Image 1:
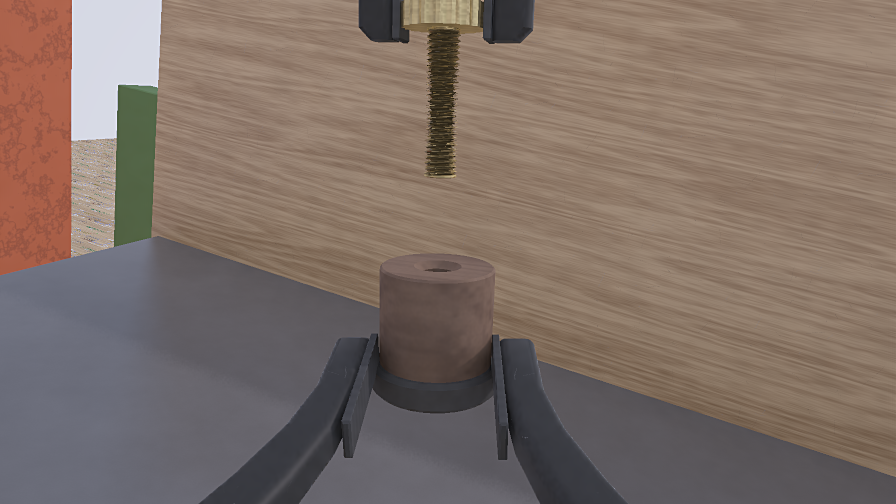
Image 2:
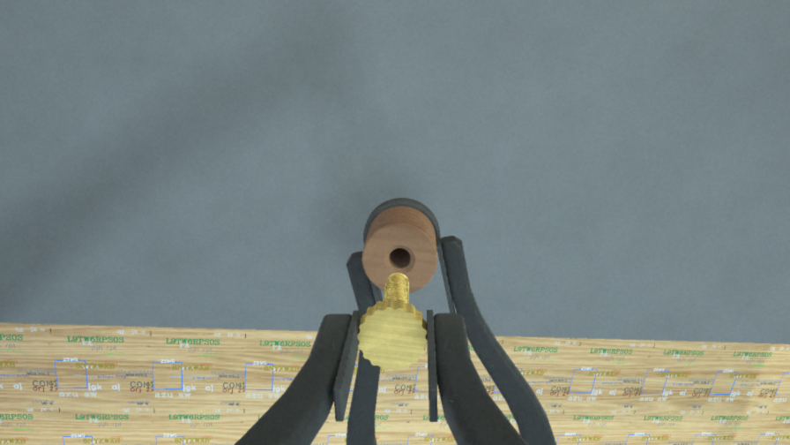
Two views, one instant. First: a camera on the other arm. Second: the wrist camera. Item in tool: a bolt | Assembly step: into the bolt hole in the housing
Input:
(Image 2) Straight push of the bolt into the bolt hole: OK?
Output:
Yes. It's lined up and straight, so push it straight in.
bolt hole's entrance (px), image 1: x=437, y=265
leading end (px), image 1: x=440, y=176
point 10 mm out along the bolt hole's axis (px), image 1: x=439, y=212
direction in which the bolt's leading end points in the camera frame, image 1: [-0.03, 0.97, 0.24]
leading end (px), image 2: x=397, y=283
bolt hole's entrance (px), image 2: x=399, y=260
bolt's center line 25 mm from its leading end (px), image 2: x=393, y=330
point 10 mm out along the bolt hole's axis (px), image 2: x=398, y=273
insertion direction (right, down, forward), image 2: [0.04, -0.30, 0.95]
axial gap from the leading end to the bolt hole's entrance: 16 mm
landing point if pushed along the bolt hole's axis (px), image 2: x=399, y=260
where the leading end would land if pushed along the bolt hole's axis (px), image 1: x=437, y=265
